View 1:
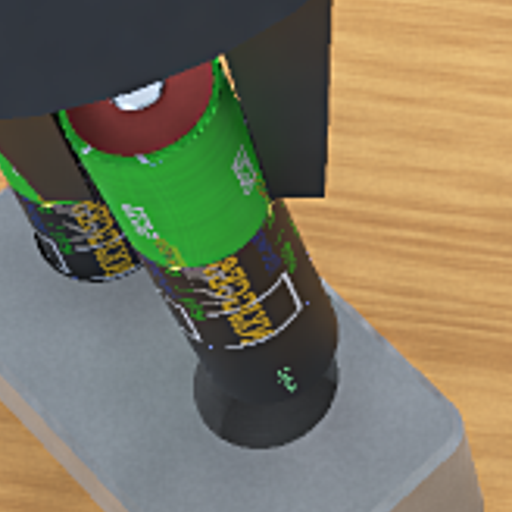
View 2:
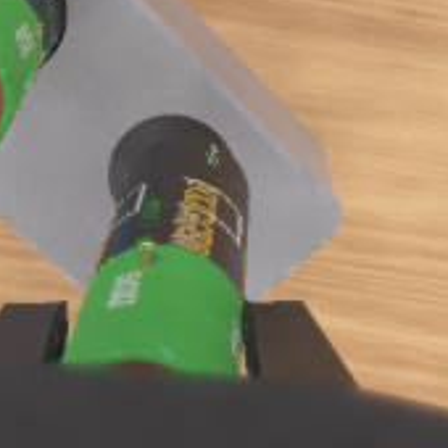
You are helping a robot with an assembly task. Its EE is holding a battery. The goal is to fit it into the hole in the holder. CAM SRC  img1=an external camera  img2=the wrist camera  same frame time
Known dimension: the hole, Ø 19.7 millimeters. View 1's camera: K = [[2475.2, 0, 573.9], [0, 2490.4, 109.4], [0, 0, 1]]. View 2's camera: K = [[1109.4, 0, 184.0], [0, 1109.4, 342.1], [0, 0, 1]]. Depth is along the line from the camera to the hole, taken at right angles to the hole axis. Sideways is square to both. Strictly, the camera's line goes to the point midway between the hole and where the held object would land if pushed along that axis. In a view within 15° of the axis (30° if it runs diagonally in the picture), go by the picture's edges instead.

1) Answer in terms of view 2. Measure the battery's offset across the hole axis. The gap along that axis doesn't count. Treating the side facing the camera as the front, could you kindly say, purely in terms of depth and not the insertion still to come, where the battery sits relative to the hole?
In front of it

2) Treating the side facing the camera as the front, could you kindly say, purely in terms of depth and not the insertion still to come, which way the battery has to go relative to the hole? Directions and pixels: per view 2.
Toward the back
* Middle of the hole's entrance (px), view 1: (265, 380)
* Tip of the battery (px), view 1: (270, 340)
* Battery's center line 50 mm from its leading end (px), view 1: (173, 155)
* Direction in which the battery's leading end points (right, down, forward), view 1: [0.11, 0.50, 0.86]
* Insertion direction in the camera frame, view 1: [0.06, 0.50, 0.86]
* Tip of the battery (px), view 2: (186, 196)
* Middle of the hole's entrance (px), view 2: (171, 177)
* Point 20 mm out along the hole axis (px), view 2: (167, 225)
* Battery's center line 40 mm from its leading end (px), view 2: (162, 319)
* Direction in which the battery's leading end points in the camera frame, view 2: [0.07, -0.46, 0.88]
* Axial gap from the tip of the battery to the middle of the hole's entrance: 11 mm
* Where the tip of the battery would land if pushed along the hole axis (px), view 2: (187, 172)
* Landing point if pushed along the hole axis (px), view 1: (284, 374)
